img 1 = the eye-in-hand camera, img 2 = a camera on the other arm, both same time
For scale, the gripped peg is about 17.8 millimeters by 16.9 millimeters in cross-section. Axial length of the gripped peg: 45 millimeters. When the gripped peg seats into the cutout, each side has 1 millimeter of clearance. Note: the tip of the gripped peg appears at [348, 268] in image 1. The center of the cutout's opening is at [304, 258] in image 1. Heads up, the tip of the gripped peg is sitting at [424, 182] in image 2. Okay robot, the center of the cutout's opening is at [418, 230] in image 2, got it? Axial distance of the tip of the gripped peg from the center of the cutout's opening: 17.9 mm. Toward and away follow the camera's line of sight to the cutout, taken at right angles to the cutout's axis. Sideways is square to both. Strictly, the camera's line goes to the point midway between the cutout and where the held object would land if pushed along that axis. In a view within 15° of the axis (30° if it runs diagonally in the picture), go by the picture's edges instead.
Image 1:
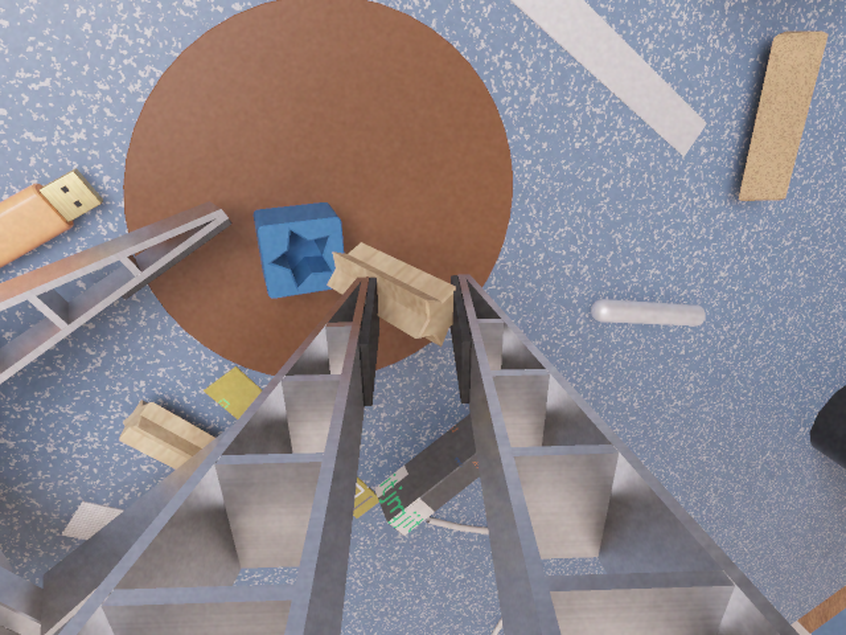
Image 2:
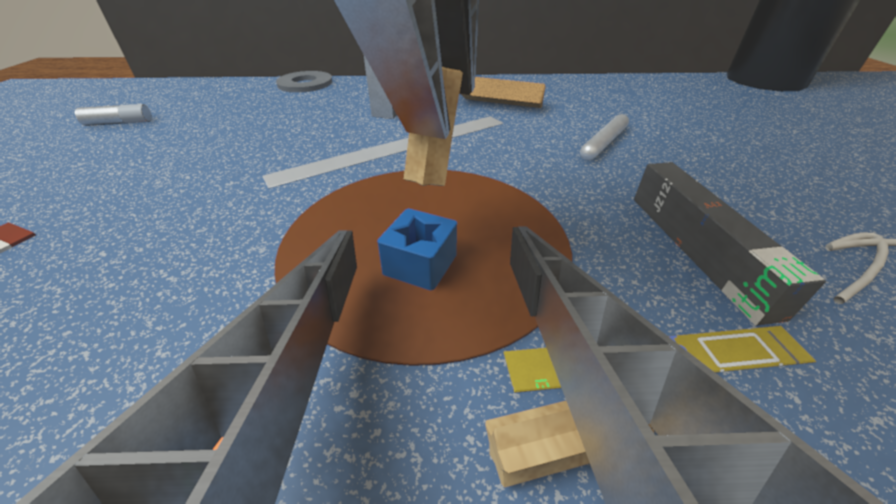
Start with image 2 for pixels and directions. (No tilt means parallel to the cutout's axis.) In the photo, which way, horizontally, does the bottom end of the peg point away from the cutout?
Left
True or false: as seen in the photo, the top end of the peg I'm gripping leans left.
False
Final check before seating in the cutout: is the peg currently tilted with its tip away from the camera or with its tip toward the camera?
It is tilted with its tip 18° toward the camera.
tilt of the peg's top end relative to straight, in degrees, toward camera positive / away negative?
-18°
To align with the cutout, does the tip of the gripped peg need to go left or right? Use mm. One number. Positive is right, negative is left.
-4
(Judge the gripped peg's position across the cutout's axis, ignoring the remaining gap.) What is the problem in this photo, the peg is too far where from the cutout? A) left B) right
B
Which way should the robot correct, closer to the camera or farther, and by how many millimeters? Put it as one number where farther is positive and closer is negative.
-11 mm
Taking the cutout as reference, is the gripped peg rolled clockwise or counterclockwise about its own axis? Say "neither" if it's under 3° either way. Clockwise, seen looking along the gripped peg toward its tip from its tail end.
Counterclockwise
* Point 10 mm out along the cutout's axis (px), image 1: [309, 269]
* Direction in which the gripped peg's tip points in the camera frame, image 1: [-0.66, -0.35, 0.67]
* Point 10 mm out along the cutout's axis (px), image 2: [417, 211]
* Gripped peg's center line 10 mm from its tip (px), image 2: [427, 158]
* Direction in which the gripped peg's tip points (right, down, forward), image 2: [-0.15, 0.92, 0.37]
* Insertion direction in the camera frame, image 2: [0.01, 0.76, 0.65]
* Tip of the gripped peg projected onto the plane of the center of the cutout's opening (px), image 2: [426, 216]
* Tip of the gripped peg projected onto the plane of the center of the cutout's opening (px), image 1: [336, 249]
